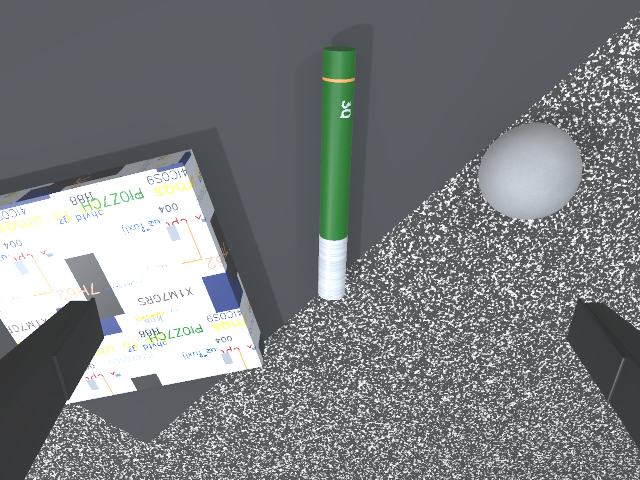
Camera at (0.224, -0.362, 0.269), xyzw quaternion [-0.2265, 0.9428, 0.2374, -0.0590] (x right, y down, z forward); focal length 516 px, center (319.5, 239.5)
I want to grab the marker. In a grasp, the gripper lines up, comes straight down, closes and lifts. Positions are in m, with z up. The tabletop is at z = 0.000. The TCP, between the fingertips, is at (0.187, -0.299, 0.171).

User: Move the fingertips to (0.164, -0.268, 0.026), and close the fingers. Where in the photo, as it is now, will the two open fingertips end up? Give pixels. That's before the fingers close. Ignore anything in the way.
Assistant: (231, 205) and (444, 206)

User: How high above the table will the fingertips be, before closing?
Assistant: 0.026 m

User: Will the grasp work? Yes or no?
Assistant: No

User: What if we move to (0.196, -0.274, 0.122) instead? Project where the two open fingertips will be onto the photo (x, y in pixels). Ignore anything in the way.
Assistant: (105, 271) and (435, 272)

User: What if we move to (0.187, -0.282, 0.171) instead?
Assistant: (81, 365) and (528, 366)

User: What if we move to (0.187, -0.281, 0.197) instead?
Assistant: (30, 454) and (569, 454)

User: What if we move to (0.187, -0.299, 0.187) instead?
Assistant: (72, 362) and (602, 363)
